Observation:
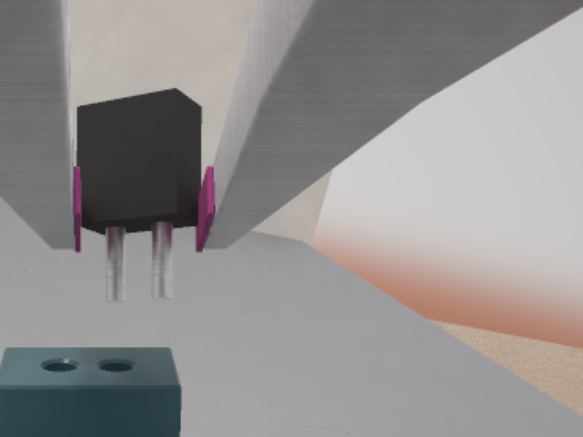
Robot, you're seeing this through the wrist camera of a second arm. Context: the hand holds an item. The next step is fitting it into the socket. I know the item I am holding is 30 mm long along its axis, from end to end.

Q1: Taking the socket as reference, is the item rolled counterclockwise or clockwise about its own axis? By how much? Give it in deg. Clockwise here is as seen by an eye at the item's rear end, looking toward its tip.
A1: 30° clockwise

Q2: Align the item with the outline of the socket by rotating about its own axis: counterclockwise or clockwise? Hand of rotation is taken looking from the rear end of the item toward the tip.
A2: Counterclockwise

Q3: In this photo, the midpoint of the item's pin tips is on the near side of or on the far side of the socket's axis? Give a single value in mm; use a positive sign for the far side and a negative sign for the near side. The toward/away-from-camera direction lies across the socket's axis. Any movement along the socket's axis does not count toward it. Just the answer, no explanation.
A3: 13.1

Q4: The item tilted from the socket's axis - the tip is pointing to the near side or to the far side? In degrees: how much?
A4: 23° to the near side

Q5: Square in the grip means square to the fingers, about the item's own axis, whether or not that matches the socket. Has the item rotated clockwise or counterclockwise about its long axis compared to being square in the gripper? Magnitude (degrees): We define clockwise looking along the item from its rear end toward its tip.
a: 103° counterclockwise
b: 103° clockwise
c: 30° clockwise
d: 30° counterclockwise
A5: c

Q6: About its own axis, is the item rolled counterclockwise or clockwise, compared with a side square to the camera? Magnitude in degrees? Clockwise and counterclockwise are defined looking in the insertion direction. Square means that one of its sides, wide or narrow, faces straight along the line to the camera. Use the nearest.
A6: 27° clockwise
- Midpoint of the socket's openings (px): [87, 365]
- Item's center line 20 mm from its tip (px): [138, 170]
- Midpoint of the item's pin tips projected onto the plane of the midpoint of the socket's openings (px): [137, 337]
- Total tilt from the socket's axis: 23°
